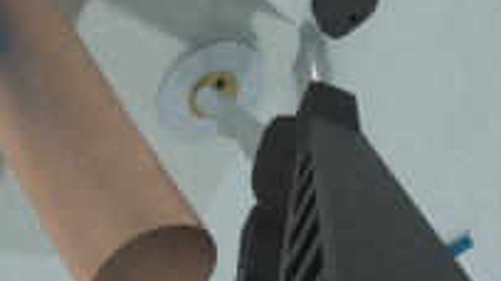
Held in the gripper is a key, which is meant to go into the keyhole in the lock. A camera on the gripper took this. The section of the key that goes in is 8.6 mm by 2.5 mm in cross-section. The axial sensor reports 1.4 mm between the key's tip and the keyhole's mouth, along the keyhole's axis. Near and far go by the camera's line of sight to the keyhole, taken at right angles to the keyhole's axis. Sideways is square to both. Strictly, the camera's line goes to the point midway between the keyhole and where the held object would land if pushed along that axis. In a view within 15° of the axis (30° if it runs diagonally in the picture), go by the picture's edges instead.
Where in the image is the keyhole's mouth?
(213, 94)
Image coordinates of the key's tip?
(199, 95)
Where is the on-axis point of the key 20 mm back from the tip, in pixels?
(243, 132)
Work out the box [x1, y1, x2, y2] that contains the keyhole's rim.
[200, 78, 227, 110]
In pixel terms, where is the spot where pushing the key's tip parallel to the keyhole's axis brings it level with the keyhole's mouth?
(197, 93)
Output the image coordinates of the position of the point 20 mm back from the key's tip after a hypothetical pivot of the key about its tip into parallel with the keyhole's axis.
(239, 142)
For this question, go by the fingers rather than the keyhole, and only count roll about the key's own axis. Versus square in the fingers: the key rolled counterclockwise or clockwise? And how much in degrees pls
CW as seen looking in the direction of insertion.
0.0 degrees
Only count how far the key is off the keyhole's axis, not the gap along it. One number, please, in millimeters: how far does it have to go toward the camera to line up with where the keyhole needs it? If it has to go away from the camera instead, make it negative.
-4.3 mm
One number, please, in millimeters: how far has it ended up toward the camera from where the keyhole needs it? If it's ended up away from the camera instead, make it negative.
+4.3 mm
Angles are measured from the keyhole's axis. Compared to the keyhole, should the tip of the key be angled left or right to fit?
Right.
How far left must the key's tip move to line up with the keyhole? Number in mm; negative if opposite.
-2.9
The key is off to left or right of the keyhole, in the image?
Left
